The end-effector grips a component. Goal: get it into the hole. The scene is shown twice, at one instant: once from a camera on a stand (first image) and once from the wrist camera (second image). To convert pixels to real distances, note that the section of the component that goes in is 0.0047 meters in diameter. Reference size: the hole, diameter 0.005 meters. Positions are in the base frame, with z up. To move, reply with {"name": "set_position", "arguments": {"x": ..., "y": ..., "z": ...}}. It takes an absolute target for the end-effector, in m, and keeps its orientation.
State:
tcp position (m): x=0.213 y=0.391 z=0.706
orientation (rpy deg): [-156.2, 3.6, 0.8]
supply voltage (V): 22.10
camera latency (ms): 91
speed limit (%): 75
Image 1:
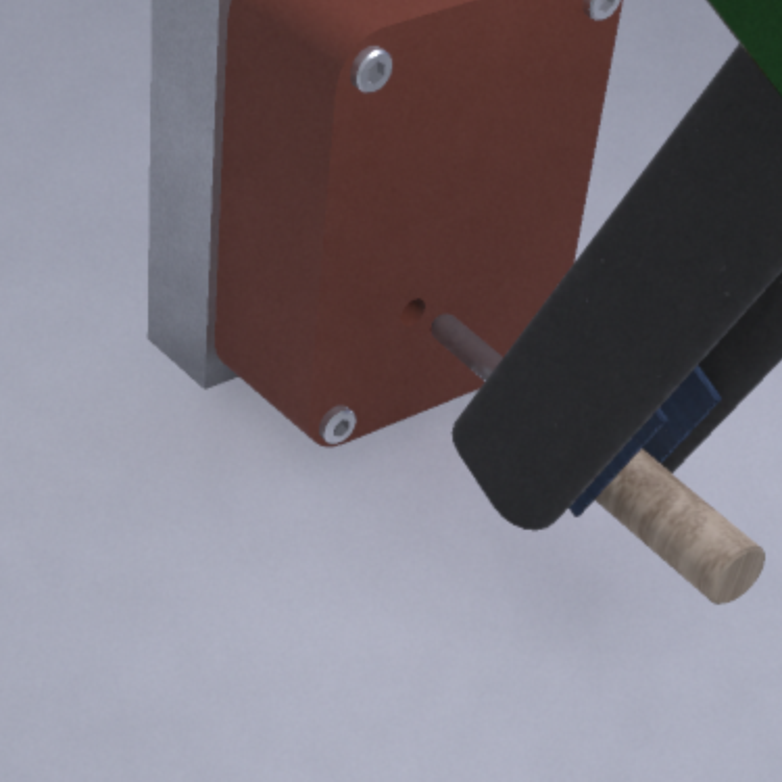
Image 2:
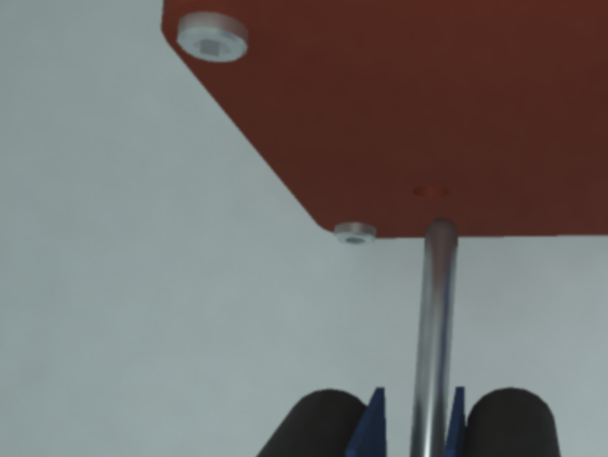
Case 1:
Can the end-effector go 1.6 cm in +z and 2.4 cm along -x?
{"name": "set_position", "arguments": {"x": 0.189, "y": 0.391, "z": 0.722}}
